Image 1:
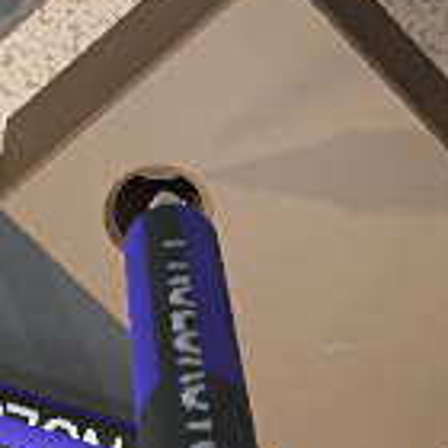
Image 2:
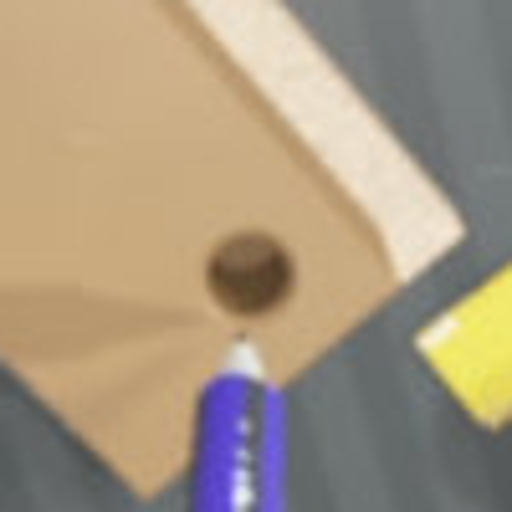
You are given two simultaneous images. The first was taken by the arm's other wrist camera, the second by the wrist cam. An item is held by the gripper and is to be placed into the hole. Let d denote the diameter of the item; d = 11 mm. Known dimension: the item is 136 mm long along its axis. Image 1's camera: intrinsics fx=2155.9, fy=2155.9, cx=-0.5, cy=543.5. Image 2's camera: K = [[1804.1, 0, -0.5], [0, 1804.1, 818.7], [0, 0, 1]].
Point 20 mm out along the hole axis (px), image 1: (155, 292)
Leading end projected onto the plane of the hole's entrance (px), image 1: (164, 172)
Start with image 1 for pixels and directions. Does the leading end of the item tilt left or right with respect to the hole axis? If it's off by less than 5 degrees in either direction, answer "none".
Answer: none
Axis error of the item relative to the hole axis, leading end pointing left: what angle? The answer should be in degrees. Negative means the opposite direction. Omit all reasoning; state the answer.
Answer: 3.1
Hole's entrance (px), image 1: (158, 215)
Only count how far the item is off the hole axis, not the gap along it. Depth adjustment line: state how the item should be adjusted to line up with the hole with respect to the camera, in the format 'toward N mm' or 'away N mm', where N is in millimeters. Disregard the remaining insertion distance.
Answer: away 6.0 mm
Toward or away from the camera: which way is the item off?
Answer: Toward the camera
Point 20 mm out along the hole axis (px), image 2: (252, 331)
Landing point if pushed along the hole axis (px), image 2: (239, 321)
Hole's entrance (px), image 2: (246, 279)
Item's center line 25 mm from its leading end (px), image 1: (173, 264)
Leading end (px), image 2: (241, 335)
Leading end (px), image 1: (163, 191)
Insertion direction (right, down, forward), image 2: [0.08, -0.58, 0.81]
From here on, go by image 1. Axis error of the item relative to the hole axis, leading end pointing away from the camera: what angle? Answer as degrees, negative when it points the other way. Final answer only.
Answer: 7.5
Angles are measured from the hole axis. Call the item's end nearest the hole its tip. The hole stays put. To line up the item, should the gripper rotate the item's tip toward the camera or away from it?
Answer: Rotate the tip 7.5° toward the camera.
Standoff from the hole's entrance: 5.4 mm
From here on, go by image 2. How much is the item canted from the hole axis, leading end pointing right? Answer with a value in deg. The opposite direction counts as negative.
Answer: 4.2
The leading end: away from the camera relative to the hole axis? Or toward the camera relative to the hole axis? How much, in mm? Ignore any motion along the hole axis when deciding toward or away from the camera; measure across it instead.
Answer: 5.8 mm away
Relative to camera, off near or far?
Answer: Far
